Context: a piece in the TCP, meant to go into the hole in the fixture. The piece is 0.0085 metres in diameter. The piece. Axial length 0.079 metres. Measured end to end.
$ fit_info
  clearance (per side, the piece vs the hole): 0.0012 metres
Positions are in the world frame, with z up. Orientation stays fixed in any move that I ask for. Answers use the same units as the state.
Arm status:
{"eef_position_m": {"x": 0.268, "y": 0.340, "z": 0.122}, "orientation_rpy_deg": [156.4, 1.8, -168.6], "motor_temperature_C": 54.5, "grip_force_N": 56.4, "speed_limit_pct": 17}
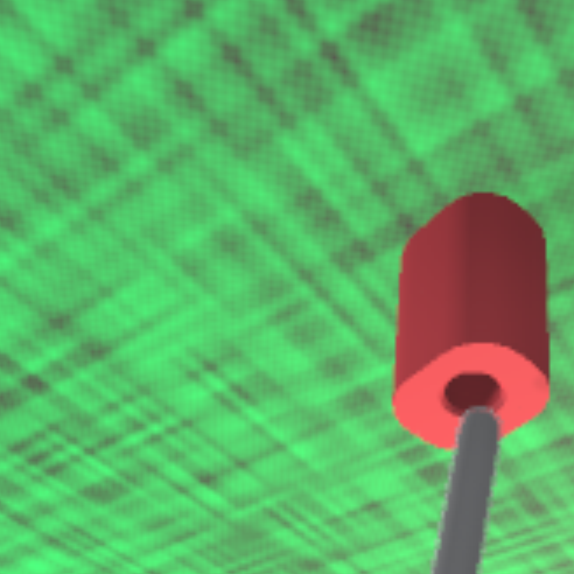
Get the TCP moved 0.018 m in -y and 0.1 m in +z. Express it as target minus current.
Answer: {"x": 0.000, "y": -0.018, "z": 0.100}

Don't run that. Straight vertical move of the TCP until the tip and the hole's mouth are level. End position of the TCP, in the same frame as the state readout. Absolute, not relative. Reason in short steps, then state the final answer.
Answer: Now at {"x": 0.268, "y": 0.340, "z": 0.122}
Move by {"x": 0.000, "y": 0.000, "z": -0.005}
x: 0.268 + 0.000 = 0.268
y: 0.340 + 0.000 = 0.340
z: 0.122 - 0.005 = 0.117
Final answer: {"x": 0.268, "y": 0.340, "z": 0.117}
